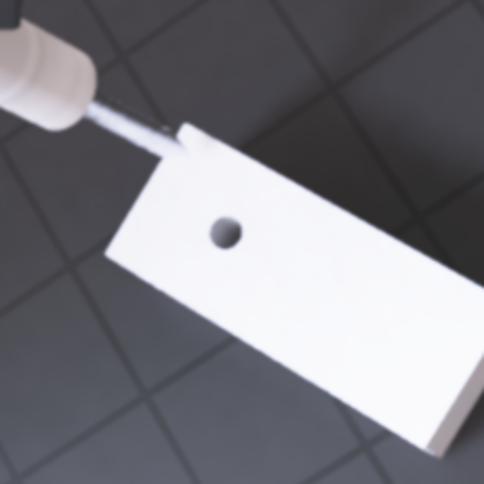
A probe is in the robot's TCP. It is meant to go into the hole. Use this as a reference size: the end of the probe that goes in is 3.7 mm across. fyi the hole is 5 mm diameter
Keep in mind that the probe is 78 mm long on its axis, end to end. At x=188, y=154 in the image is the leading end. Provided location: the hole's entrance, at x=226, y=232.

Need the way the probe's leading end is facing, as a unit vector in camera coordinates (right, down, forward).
[0.58, 0.18, 0.80]

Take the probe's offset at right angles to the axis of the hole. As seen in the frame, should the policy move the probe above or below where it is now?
Below

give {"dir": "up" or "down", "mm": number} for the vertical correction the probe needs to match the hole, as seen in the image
{"dir": "down", "mm": 10.9}

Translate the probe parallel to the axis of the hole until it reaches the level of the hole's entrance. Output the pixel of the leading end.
x=192, y=159

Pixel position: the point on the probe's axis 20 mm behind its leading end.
x=103, y=110

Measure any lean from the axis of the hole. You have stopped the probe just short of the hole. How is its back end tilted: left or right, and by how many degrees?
Left, 18°

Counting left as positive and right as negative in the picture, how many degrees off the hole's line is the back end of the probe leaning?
18°

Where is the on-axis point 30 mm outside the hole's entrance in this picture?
x=165, y=178

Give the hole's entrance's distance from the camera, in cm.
20.9 cm

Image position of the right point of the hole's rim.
x=243, y=231

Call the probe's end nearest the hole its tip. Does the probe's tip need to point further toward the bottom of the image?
No

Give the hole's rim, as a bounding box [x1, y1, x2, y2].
[208, 215, 243, 250]
